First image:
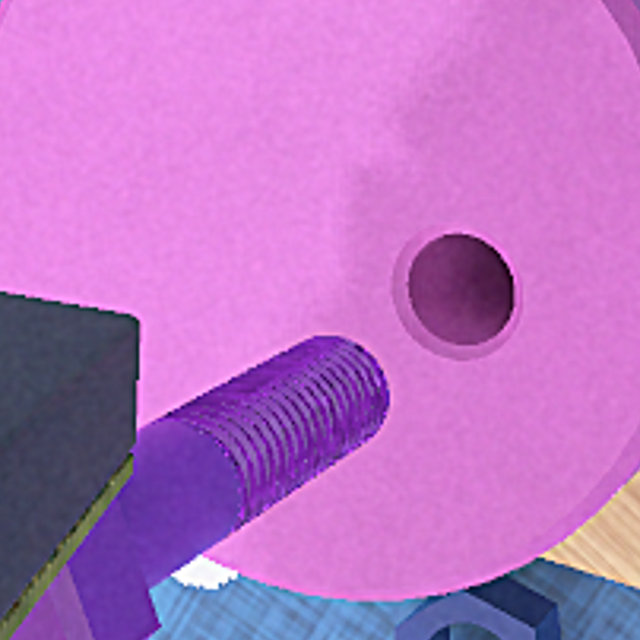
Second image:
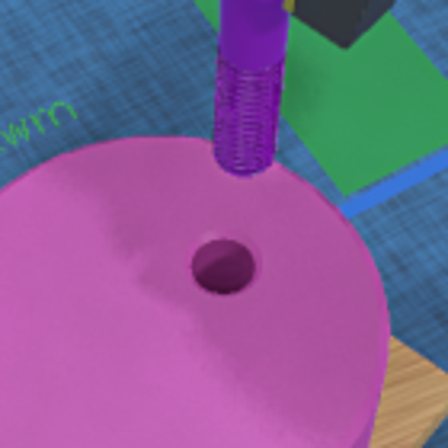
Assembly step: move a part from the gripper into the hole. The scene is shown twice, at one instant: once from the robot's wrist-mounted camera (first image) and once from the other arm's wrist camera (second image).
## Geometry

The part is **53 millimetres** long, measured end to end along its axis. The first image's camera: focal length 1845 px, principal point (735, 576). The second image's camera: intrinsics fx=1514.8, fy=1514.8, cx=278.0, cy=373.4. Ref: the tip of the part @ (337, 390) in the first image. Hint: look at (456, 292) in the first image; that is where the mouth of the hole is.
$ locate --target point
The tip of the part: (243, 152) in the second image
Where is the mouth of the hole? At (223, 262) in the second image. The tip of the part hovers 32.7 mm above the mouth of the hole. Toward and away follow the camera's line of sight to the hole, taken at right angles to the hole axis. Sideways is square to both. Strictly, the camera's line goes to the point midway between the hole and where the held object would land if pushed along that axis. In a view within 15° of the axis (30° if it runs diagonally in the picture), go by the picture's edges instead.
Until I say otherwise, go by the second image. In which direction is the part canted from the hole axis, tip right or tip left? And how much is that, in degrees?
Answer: Left, 1°
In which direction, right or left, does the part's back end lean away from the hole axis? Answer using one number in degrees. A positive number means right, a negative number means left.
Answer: +1
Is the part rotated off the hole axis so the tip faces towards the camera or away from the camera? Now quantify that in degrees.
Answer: Away, 1°
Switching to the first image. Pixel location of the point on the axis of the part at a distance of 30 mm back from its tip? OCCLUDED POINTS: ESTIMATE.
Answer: (157, 499)
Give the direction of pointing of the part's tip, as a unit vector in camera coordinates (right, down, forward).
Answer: [0.22, -0.34, 0.91]
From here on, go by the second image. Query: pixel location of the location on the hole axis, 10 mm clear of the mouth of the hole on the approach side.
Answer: (224, 231)
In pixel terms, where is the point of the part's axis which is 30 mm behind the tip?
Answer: (253, 29)
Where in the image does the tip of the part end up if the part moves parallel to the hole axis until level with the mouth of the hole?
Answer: (239, 262)
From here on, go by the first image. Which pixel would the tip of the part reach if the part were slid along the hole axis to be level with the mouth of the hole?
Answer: (468, 318)
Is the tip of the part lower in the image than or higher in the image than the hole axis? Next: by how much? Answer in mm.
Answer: Lower, 2.8 mm
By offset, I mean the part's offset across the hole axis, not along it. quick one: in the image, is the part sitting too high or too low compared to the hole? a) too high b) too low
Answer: b
